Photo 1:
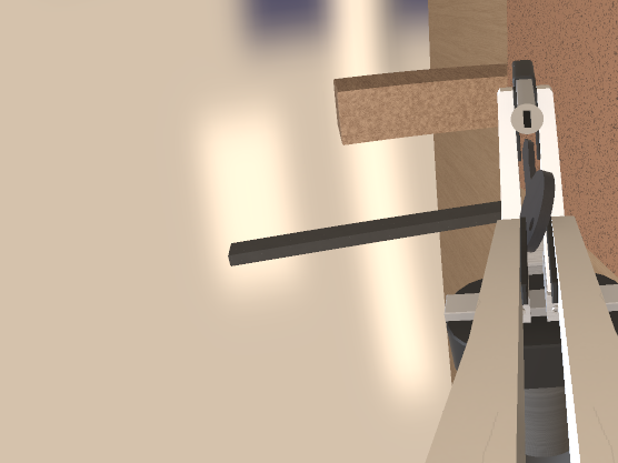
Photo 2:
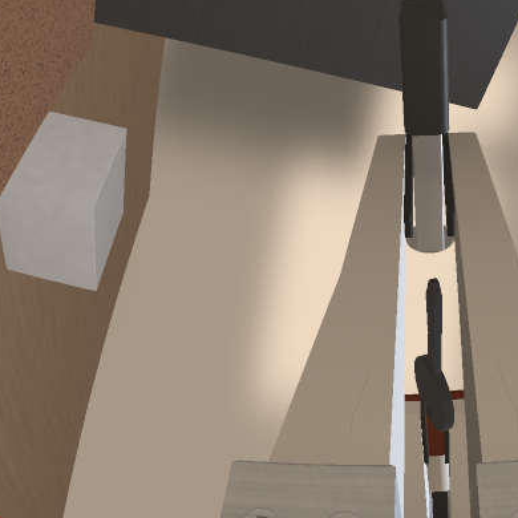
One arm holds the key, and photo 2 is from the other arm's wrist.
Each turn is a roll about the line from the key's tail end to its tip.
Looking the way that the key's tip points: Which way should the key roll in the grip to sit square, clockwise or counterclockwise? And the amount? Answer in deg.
22 deg counterclockwise
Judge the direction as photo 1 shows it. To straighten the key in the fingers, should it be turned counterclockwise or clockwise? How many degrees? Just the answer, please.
22 deg counterclockwise
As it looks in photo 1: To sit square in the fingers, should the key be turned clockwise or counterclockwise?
Counterclockwise
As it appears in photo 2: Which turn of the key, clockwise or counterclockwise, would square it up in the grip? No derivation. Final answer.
Clockwise
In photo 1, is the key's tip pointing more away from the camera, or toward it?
Away
